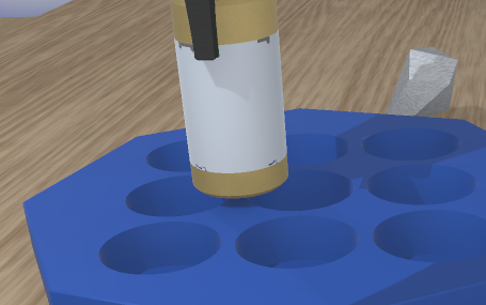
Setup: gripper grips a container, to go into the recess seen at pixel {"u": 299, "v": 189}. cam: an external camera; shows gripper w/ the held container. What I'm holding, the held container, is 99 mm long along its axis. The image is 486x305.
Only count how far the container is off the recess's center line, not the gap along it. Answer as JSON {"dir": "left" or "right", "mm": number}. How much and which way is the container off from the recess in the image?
{"dir": "left", "mm": 27.6}
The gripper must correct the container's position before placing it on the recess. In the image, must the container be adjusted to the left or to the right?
To the right
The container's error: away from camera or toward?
Away from the camera.
